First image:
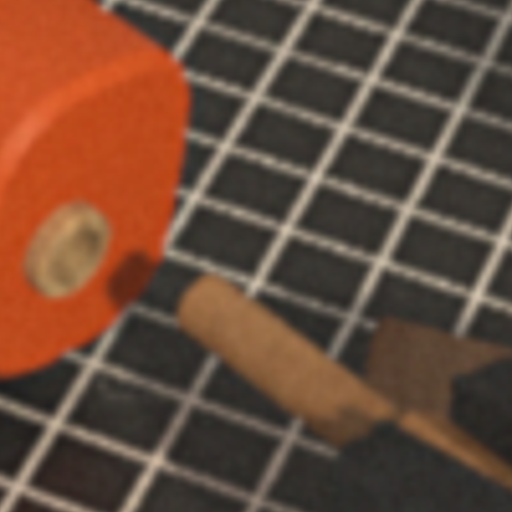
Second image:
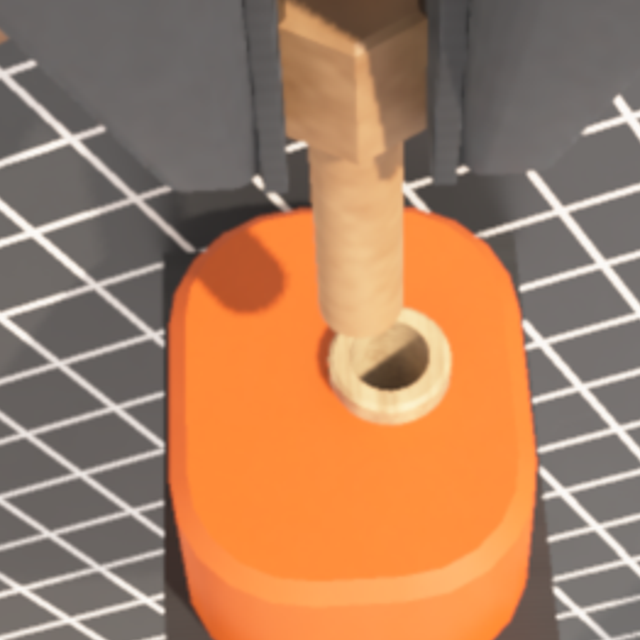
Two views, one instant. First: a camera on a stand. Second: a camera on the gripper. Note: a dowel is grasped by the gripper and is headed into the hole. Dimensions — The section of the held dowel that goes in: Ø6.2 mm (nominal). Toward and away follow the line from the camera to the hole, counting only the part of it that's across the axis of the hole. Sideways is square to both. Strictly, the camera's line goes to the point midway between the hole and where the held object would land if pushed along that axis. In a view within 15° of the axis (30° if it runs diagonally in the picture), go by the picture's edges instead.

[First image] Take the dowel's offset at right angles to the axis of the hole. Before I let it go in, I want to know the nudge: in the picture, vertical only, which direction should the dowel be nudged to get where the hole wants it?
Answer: Down
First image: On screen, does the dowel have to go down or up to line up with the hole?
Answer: Down
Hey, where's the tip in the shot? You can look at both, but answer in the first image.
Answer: (200,301)
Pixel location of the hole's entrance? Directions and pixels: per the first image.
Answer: (76,257)
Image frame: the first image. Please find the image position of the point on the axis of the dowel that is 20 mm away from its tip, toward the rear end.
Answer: (359,423)
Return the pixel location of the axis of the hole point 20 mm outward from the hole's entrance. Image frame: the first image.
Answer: (225,373)
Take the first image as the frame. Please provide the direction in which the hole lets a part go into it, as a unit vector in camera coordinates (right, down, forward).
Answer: [-0.61, -0.41, 0.68]
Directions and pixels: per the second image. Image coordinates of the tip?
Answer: (360,301)
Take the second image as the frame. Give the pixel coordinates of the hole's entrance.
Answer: (389,355)
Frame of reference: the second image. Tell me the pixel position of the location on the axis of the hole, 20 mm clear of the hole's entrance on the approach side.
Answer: (388,216)
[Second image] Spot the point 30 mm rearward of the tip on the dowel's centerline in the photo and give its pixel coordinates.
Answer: (352,51)
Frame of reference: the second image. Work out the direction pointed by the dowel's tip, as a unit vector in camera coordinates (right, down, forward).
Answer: [0.02, 0.59, 0.81]
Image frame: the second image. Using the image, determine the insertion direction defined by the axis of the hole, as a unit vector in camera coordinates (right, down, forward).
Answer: [0.02, 0.59, 0.81]
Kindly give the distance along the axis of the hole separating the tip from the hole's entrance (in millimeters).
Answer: 13.9 mm
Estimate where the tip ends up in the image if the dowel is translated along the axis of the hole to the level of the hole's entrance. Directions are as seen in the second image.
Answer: (363,393)
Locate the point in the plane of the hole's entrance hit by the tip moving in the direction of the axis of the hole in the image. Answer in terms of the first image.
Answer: (97,222)
